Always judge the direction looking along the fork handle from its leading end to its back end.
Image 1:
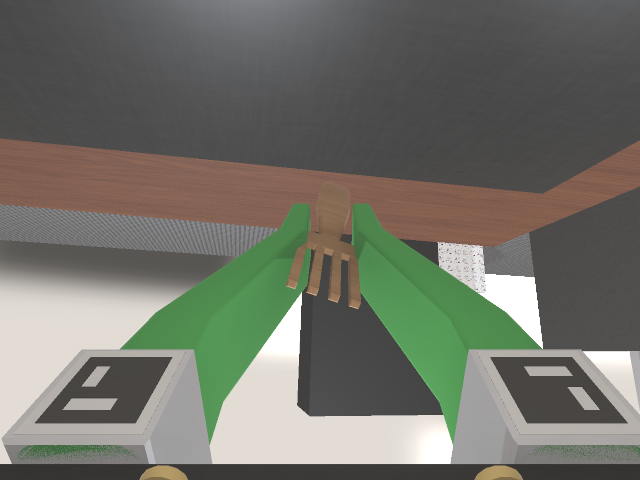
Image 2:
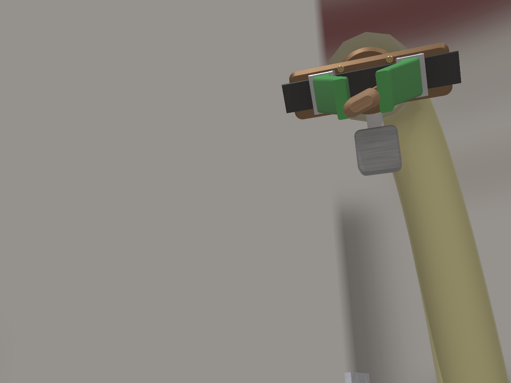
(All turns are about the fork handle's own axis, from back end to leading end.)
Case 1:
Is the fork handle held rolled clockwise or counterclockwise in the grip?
counterclockwise
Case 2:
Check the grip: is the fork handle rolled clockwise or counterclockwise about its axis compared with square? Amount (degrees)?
19 degrees counterclockwise
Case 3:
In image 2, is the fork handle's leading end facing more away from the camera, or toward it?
toward
